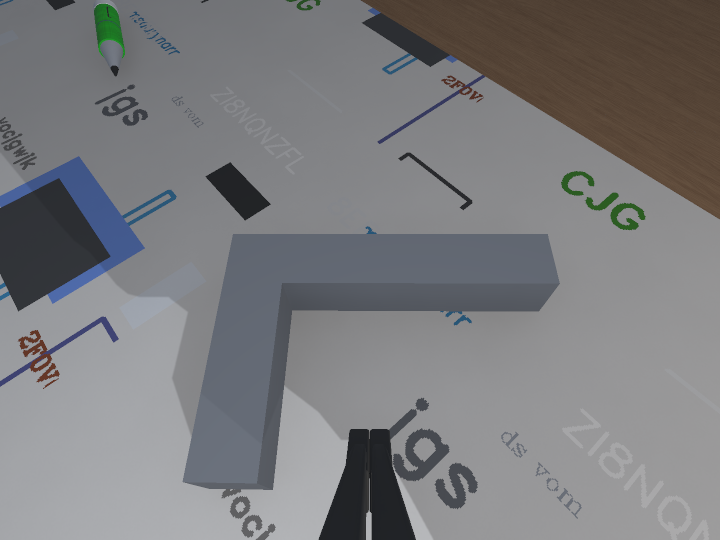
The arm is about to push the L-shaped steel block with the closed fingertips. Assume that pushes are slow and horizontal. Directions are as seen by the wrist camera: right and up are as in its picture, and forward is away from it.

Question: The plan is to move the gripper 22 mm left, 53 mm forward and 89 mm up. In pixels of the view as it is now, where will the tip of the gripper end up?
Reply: (323, 230)

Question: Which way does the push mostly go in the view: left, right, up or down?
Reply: up

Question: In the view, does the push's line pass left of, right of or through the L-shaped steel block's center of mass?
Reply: Through it

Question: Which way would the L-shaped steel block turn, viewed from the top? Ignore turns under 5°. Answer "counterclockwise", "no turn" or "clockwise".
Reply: no turn

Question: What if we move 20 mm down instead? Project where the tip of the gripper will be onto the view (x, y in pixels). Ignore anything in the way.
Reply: (369, 498)
